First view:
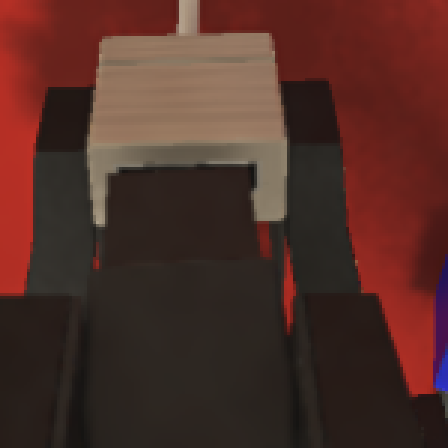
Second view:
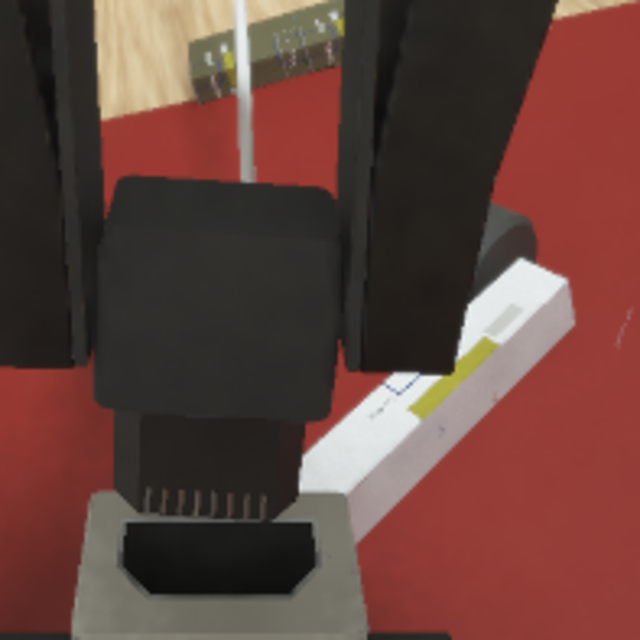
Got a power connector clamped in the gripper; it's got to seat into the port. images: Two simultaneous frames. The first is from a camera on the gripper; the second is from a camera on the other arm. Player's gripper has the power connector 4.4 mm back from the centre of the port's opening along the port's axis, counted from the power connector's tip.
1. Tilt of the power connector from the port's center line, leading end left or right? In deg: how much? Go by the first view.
Left, 3°

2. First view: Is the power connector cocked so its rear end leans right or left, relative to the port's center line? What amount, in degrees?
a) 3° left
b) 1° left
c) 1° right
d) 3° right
d

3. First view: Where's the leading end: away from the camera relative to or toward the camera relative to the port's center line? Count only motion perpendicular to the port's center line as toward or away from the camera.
Toward

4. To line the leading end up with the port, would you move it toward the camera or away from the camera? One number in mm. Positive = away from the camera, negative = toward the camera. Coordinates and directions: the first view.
4.7

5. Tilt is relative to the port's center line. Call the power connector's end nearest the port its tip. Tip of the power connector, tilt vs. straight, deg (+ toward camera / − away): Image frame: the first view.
-2°

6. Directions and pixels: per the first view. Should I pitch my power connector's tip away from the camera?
No.

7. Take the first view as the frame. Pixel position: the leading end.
(177, 189)

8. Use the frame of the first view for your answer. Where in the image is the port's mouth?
(188, 185)

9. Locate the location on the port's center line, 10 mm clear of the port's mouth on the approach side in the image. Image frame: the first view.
(188, 247)

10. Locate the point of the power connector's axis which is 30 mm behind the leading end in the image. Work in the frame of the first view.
(189, 418)

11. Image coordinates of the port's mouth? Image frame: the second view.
(219, 556)

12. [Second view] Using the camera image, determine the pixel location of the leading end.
(205, 489)

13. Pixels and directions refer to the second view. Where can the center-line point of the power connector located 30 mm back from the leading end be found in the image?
(220, 259)

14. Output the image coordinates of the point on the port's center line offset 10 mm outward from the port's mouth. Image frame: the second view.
(219, 488)

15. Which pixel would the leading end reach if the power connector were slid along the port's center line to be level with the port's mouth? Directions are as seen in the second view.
(205, 518)

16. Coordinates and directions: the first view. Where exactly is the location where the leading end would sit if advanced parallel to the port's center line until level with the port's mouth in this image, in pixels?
(177, 163)

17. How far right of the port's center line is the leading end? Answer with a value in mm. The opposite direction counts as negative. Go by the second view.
-1.5

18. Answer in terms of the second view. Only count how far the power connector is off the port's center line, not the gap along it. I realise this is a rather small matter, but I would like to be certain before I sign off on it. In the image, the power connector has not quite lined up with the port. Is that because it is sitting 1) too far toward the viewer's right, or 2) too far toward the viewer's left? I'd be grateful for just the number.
2
